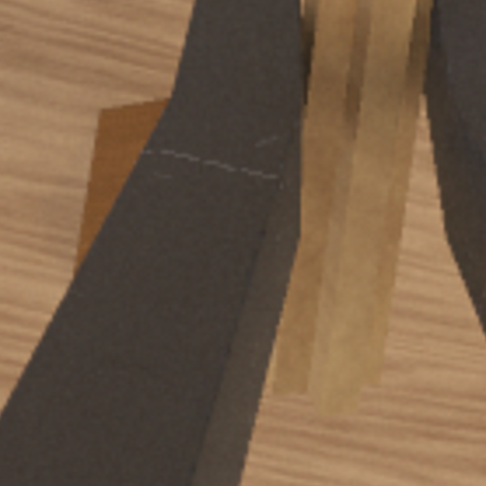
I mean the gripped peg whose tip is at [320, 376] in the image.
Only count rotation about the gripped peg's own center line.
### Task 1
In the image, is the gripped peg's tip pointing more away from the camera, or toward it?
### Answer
Away
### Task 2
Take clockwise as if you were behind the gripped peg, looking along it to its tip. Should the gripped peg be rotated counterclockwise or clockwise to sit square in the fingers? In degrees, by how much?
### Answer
17° clockwise
